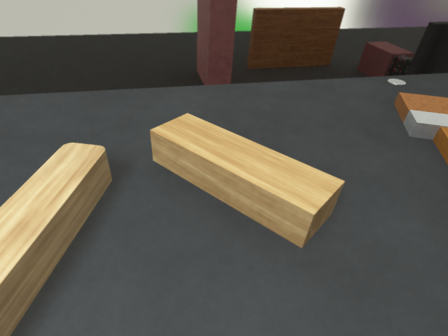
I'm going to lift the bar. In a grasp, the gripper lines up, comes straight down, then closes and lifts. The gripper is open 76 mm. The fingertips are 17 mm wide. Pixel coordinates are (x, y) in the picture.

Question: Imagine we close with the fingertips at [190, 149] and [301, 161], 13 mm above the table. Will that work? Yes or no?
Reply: No
